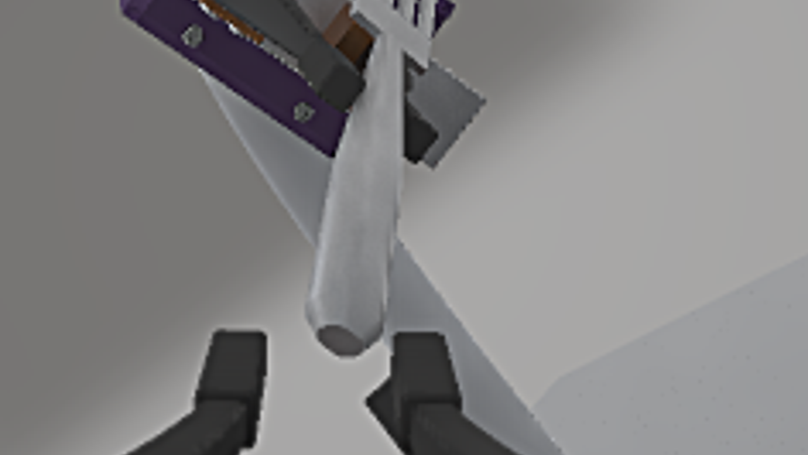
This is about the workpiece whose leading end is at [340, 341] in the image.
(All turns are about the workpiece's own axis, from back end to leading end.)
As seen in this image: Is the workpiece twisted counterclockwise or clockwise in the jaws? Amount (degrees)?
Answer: clockwise, 5 deg
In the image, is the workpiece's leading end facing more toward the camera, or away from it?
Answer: toward
